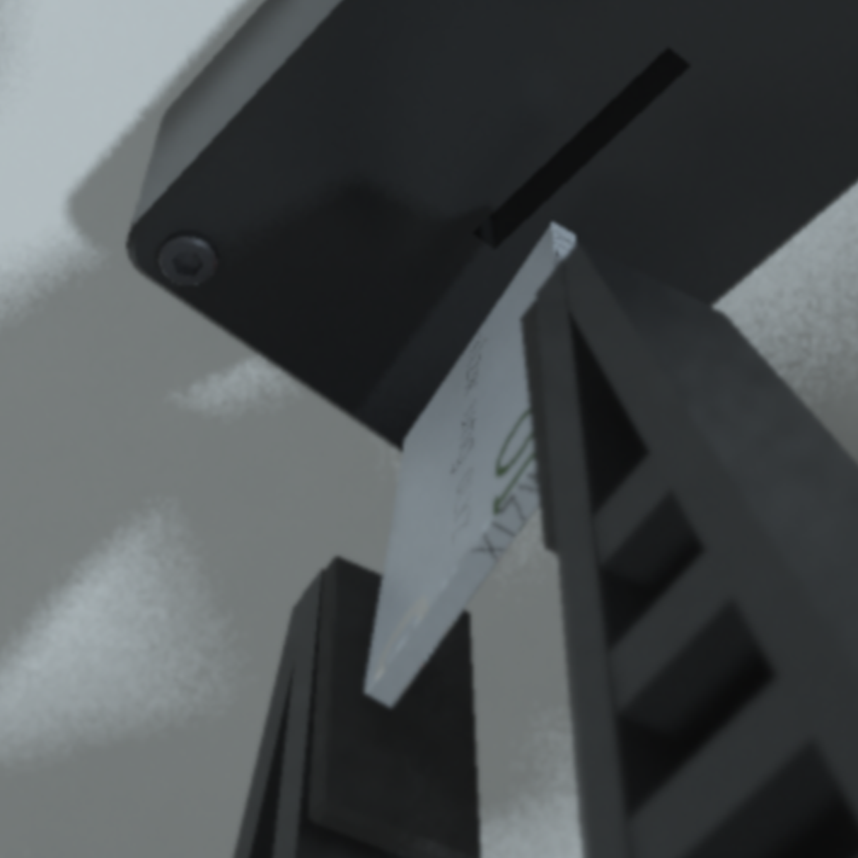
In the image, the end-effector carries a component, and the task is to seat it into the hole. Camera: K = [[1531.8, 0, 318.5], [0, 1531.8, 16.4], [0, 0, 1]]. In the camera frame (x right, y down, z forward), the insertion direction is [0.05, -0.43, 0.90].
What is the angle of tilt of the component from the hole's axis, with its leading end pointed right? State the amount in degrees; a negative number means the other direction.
3
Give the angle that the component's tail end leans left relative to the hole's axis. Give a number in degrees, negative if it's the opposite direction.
3
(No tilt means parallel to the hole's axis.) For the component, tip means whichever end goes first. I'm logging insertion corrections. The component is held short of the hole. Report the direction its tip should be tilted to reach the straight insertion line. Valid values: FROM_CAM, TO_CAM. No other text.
TO_CAM
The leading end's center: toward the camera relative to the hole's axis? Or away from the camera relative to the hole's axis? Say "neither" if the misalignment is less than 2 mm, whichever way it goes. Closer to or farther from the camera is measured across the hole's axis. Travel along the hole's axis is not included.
away
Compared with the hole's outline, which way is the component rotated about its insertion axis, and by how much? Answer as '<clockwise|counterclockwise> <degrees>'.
counterclockwise 11
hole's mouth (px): (578, 151)
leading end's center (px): (487, 339)
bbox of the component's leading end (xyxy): [405, 221, 574, 450]
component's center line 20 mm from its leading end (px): (478, 470)
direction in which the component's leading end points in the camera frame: [0.14, -0.27, 0.95]
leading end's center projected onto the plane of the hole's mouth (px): (481, 262)
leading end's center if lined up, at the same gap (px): (592, 222)
